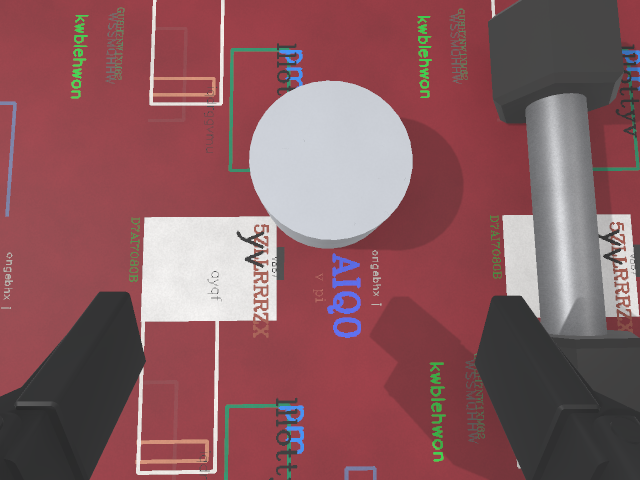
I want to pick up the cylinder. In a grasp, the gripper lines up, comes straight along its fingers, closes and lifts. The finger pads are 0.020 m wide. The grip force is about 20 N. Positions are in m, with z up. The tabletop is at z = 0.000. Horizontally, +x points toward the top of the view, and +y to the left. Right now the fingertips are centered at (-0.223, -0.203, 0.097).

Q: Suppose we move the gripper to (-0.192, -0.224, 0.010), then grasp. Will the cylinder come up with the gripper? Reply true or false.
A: false

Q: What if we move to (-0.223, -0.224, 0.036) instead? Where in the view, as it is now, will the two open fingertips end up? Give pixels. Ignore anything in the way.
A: (255, 313) and (473, 315)
